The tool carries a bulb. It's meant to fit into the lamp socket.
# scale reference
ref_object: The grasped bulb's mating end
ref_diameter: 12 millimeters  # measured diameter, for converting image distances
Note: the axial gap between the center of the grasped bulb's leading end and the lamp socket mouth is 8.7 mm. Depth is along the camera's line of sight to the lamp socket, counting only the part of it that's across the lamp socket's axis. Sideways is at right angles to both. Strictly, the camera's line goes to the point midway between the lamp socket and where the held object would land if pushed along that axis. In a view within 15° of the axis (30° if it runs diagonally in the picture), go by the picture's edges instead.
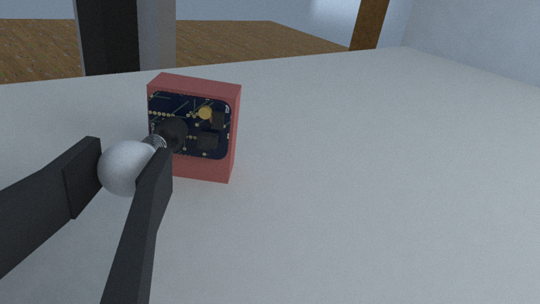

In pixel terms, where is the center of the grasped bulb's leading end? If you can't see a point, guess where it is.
(156, 144)
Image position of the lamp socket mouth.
(167, 139)
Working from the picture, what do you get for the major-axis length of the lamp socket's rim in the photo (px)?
24 px
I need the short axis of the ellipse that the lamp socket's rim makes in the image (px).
19 px
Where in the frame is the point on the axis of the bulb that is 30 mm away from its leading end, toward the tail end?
(126, 172)
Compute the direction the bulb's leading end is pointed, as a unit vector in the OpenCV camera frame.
[0.10, -0.44, 0.89]
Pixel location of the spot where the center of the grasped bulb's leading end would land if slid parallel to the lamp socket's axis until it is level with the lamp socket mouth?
(161, 136)
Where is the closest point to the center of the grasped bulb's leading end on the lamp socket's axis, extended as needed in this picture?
(161, 147)
